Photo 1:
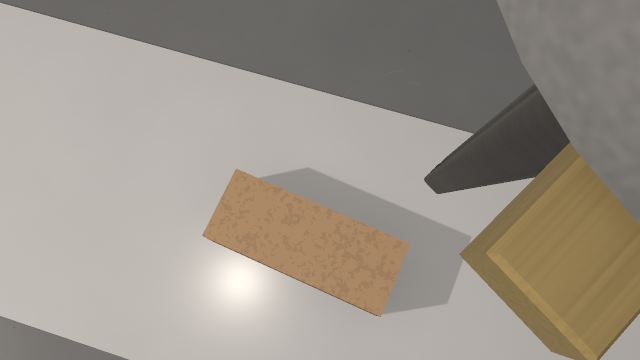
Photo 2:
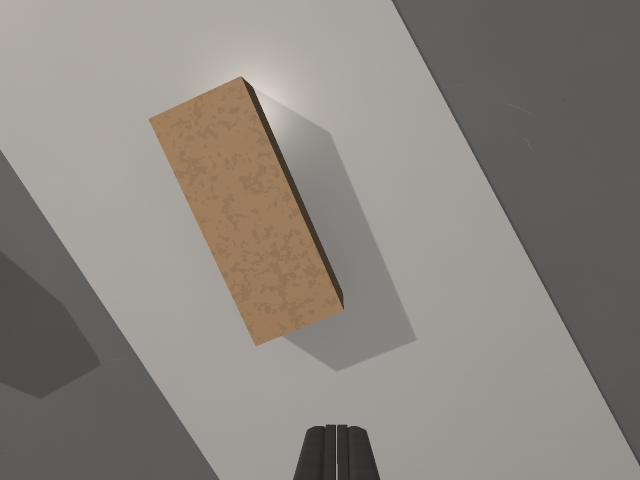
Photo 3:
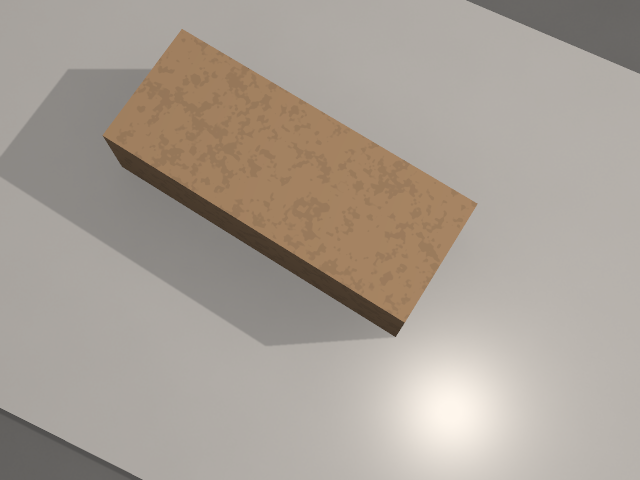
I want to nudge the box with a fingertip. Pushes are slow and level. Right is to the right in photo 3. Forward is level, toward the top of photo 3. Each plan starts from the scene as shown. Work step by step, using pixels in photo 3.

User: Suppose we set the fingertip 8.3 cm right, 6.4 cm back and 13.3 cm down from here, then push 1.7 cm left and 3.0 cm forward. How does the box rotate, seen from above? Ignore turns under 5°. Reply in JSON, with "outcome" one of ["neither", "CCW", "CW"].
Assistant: Center of mass: (289, 184)
Path: (399, 369) to (343, 274)
The line of the push goes through the center of mass.
The fingertip meets that side 62° from head-on, so it slides along it, and the force ends up right of the center of mass.
That turns it counterclockwise.
Answer: {"outcome": "CCW"}

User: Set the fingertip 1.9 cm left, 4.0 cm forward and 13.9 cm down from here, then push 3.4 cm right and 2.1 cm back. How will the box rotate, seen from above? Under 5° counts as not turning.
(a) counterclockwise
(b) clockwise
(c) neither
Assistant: Center of mass: (289, 184)
Path: (92, 65) to (189, 124)
The line of the push goes through the center of mass.
That leaves almost no lever to turn it.
Answer: c

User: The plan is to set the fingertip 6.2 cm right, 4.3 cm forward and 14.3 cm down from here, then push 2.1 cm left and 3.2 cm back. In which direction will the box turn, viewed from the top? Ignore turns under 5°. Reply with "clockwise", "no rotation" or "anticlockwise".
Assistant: Center of mass: (289, 184)
Path: (328, 65) to (267, 152)
Looking along the push, its line passes 1.4 cm right of the center of mass.
Pushing on the right turns it counterclockwise.
Answer: anticlockwise
